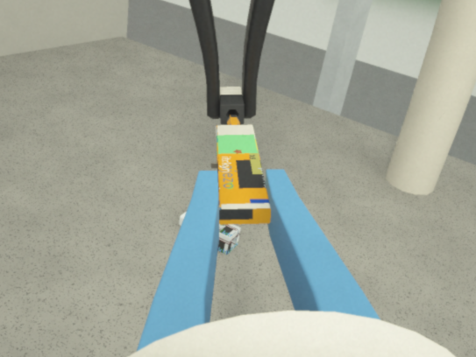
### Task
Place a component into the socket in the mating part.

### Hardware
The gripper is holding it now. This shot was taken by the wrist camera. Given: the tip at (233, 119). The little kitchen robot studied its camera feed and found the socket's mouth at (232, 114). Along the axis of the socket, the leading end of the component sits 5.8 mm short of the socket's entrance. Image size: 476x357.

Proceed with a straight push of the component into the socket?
Yes. It's lined up and straight, so guide it straight in.
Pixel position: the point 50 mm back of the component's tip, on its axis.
(240, 179)
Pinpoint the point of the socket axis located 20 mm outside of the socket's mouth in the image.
(234, 134)
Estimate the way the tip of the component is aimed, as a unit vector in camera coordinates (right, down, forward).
[-0.05, -0.48, 0.87]
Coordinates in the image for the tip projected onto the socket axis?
(233, 120)
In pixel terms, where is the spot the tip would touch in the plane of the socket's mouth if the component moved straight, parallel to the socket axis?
(232, 114)
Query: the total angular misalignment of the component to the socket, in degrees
0°
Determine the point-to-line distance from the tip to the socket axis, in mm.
0.1 mm
